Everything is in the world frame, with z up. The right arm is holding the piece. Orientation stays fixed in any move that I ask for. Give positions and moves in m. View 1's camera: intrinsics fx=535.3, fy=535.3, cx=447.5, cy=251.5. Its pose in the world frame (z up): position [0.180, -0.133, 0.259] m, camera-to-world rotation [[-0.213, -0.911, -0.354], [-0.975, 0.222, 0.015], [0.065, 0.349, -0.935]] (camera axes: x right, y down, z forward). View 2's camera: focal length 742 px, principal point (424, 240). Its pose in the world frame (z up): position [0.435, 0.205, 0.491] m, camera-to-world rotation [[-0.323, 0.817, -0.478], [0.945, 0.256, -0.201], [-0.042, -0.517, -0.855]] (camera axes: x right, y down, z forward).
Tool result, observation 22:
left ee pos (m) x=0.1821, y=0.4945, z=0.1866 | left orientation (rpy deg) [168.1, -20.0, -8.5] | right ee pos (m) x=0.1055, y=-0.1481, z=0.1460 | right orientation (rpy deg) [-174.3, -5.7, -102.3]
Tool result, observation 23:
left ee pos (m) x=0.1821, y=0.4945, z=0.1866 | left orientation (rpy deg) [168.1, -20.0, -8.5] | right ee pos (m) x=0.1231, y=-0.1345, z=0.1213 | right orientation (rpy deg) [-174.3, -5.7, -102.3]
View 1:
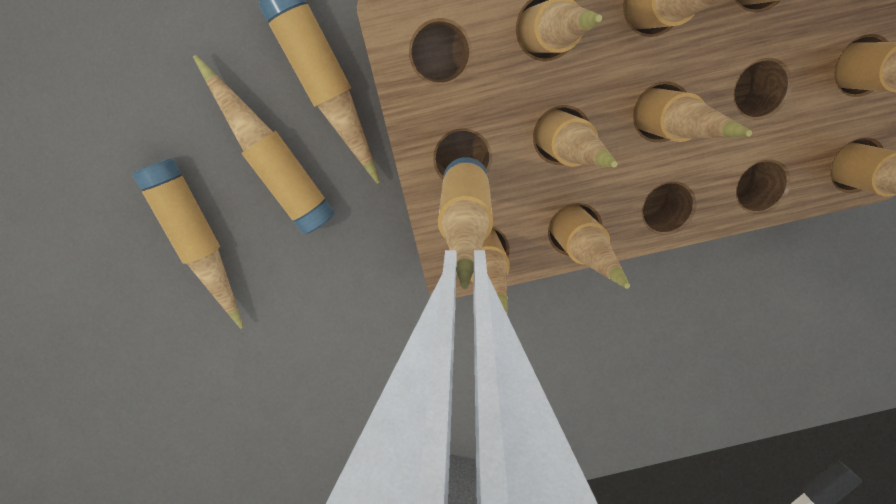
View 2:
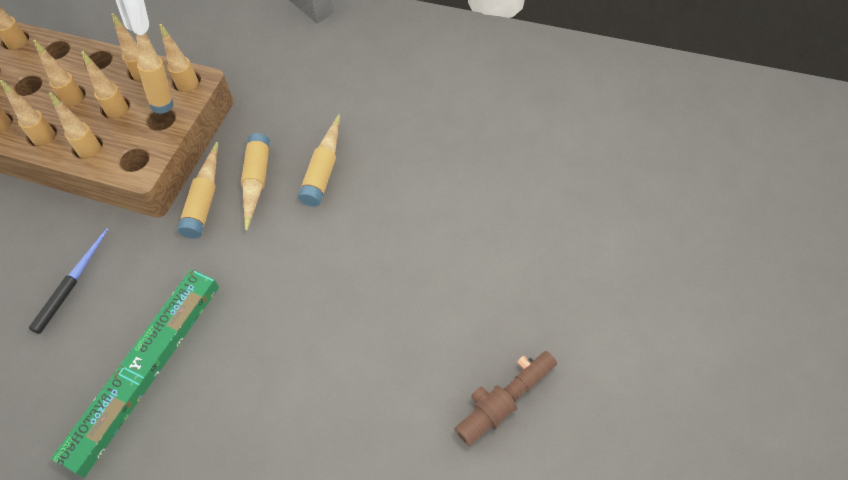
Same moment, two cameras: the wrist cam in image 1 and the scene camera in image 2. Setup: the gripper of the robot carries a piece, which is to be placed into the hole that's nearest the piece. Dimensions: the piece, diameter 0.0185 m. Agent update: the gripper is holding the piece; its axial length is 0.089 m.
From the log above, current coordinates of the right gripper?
x=0.1231, y=-0.1345, z=0.1213
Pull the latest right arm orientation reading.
[-174.3, -5.7, -102.3]
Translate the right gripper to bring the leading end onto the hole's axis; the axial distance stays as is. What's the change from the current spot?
x=0.0065, y=-0.0009, z=0.0000
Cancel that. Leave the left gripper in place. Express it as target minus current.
x=0.0000, y=0.0000, z=0.0000
